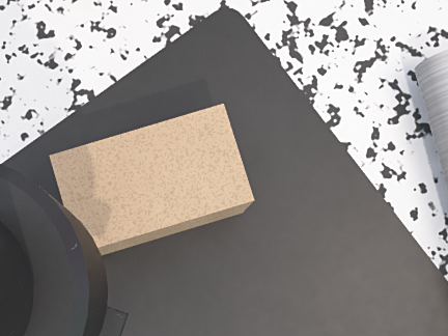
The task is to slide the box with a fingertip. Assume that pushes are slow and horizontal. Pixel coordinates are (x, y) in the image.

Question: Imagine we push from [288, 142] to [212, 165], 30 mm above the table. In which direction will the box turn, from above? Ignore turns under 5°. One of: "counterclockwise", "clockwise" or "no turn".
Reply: no turn
